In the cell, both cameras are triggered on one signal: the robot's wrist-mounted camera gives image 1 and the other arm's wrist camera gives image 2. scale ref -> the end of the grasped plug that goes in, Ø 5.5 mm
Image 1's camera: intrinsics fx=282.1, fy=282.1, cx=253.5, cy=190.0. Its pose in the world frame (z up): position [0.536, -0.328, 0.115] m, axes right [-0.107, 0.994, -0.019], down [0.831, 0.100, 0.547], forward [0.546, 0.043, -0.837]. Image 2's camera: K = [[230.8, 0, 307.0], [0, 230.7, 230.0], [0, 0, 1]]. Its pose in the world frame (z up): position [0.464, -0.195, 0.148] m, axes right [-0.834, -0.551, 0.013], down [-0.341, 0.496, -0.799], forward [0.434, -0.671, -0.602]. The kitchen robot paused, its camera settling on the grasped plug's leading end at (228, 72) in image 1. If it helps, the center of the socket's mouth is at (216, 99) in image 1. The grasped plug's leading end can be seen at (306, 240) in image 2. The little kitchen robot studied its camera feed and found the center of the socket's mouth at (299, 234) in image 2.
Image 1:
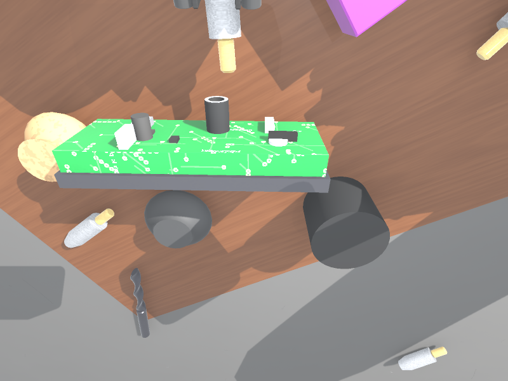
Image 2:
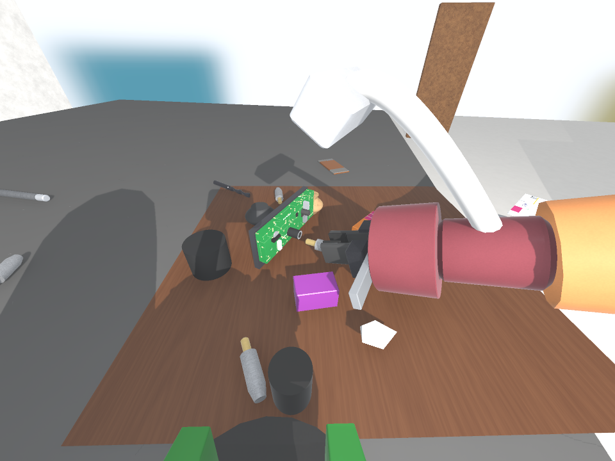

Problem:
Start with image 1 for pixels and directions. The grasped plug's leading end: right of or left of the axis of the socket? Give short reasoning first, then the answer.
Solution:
Tip at (228, 72), socket at (216, 99)
Gap along the axis ≈ 9.6 mm
Pushed straight in, it lands at (229, 99)
Its miss has a component of 13.2 px right
Scale that way ≈ 2.67 px/mm
Offset = 13.2 / 2.67 = 4.9 mm
Final answer: right

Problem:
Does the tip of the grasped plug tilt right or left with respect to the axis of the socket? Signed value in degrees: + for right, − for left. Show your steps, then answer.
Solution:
Tip at (228, 72)
20 mm back along its center line: (222, 5)
If it were straight, that would be at (226, 5)
The difference has a component of 3.6 px left
At about 3.15 px/mm, that's 3.6 / 3.15 = 1.1 mm
Its tail end leans asin(1.1 / 20) = 3° that way, so its tip points right
Final answer: 3
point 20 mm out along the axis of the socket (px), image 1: (212, 39)
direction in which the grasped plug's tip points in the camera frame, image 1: [0.05, 0.83, 0.55]
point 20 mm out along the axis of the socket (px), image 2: (318, 241)
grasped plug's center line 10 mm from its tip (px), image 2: (315, 243)
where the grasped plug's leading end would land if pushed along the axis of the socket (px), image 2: (297, 237)
